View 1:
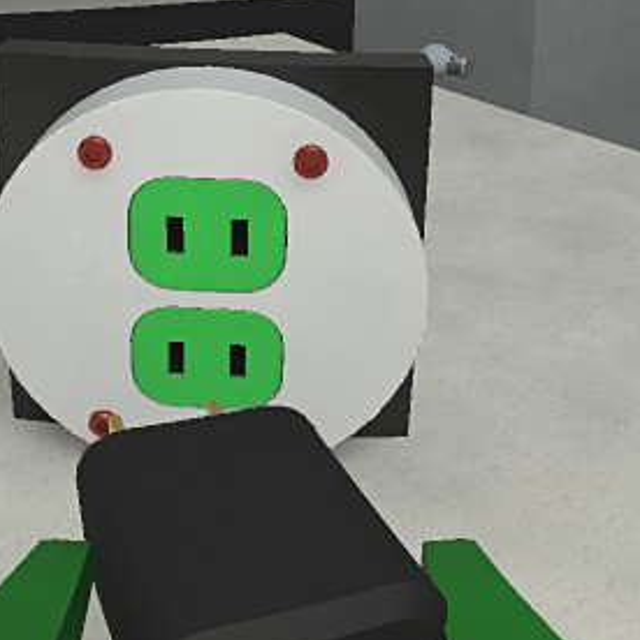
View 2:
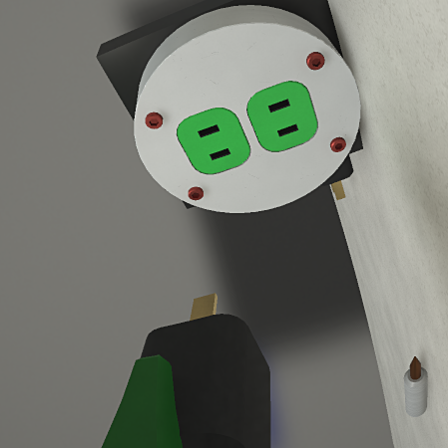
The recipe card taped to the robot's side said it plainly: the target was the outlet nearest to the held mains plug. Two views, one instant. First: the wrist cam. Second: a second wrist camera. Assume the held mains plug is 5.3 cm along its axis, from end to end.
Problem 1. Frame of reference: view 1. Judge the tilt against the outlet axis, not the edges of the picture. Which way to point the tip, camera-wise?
Toward the camera.
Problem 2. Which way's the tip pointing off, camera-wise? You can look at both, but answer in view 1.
Away from the camera.
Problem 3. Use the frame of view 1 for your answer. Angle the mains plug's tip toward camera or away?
toward
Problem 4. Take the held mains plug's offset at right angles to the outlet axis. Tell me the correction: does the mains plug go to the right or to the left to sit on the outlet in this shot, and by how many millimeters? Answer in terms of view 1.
To the right, 1.1 millimeters
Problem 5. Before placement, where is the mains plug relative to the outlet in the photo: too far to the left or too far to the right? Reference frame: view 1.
It's too far to the left.
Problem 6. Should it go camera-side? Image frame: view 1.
No.
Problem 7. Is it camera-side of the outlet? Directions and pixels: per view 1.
Yes.
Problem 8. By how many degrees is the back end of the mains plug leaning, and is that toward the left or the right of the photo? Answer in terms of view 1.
19°, toward the right.
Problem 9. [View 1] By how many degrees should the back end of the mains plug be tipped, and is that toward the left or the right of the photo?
19°, toward the left.
